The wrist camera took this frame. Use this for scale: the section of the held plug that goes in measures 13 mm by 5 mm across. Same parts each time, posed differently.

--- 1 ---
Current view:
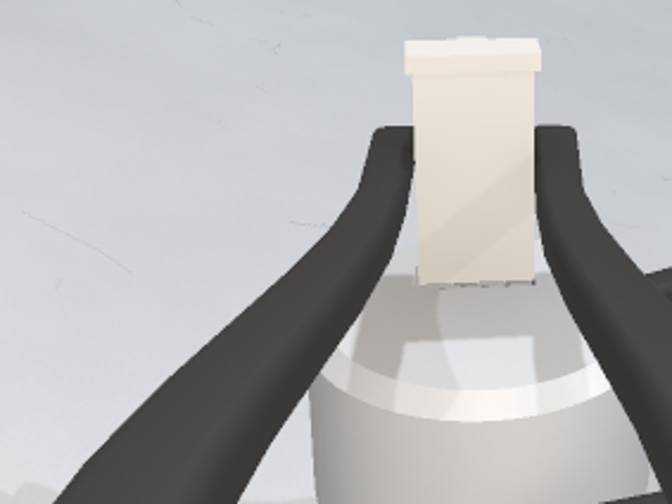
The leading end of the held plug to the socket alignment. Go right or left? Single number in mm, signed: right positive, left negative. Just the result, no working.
0
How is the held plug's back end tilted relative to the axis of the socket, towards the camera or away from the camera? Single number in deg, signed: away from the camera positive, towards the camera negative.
0
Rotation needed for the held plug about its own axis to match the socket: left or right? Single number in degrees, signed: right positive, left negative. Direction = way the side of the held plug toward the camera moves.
0
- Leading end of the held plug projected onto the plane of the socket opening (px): (475, 275)
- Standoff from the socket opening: 0 mm

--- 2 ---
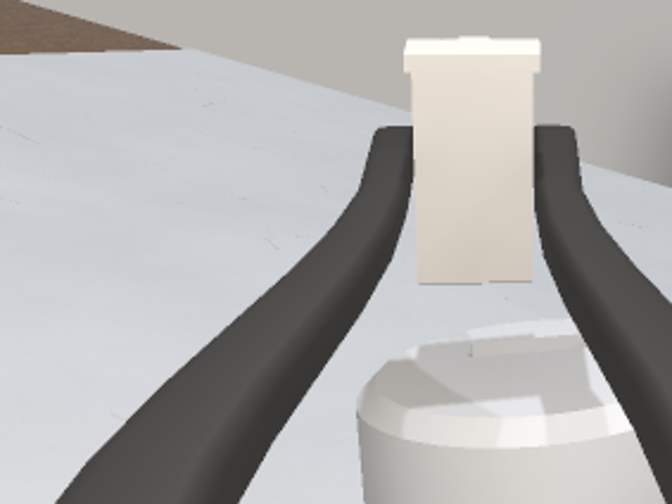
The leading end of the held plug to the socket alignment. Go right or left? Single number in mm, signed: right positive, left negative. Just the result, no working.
6
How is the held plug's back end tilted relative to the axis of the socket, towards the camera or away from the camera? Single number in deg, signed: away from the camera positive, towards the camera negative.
-15
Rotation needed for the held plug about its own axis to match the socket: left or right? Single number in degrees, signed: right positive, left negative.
0
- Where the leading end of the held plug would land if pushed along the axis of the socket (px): (480, 336)
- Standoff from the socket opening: 7 mm

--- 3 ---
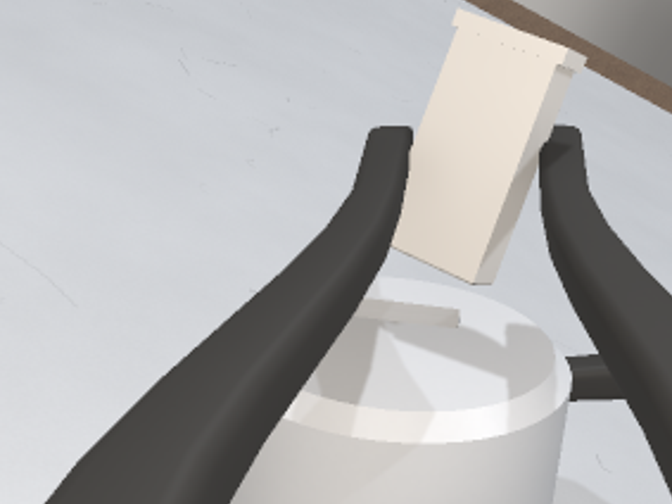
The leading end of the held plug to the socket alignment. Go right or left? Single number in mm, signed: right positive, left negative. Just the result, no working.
-3
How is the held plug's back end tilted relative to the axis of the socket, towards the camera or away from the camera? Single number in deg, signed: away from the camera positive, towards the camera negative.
11
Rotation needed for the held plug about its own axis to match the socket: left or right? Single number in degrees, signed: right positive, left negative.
30
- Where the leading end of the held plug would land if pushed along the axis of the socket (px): (426, 317)
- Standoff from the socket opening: 6 mm

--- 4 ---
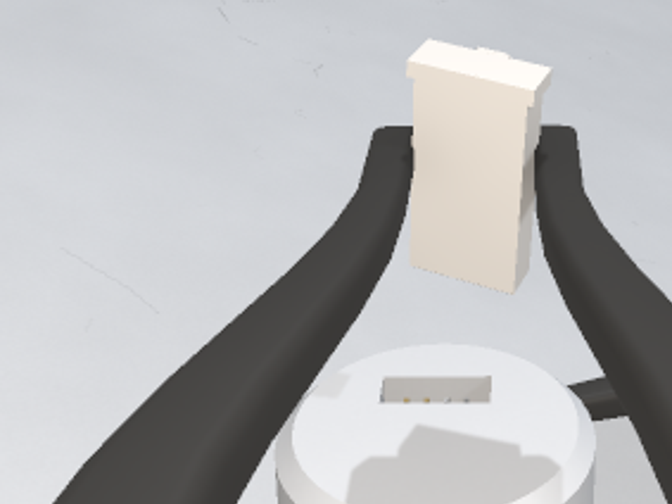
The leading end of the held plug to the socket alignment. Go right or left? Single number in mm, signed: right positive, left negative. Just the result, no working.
-4
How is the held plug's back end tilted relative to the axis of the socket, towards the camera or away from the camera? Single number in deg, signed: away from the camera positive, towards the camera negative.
-8
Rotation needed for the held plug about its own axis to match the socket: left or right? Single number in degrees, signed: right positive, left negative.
21
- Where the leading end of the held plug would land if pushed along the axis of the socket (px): (469, 405)
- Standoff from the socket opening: 19 mm

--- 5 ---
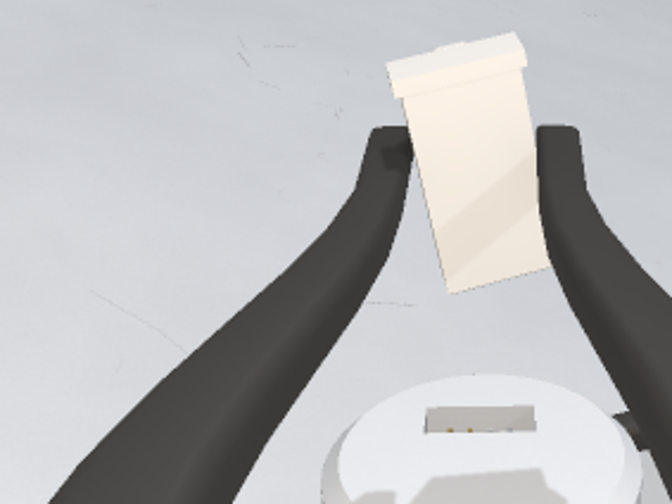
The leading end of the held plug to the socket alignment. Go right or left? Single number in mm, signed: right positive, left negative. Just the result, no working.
-3
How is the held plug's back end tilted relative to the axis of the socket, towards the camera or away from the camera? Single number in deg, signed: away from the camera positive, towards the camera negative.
-5
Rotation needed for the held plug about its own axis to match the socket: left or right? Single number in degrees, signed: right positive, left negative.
-11
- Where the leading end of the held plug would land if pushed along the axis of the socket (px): (501, 437)
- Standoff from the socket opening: 23 mm

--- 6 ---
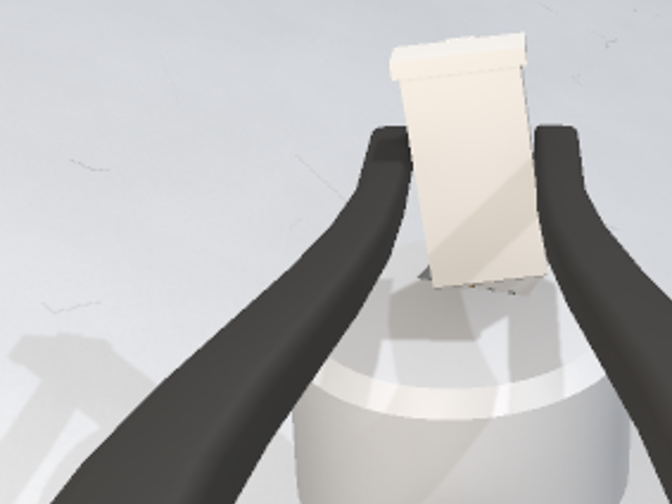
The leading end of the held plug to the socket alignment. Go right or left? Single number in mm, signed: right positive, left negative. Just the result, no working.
-1
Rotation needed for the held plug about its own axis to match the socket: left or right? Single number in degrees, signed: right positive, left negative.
-19
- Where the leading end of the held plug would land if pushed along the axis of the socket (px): (491, 280)
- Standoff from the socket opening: 1 mm

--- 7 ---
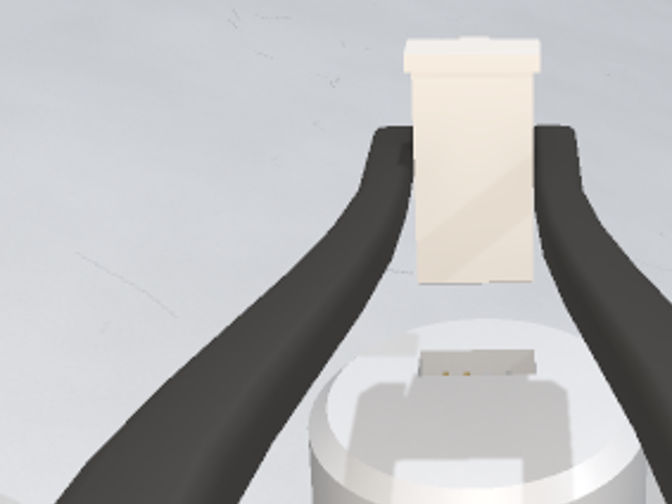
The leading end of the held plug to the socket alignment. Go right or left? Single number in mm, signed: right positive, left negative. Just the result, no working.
0
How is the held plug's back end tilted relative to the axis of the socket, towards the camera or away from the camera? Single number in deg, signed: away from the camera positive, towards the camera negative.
0
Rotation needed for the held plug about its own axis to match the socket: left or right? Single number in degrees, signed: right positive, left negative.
0
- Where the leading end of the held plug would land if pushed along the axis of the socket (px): (477, 362)
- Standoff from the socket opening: 12 mm

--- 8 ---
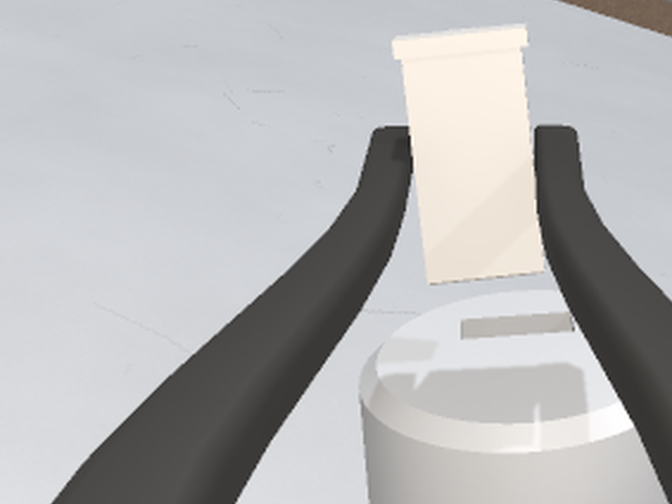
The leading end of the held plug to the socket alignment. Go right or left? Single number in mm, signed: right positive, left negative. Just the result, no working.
3
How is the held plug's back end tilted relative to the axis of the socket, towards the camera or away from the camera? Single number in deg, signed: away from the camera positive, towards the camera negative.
7
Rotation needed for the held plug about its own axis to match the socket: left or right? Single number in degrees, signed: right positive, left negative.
2
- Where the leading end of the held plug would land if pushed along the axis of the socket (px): (492, 360)
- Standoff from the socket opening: 11 mm
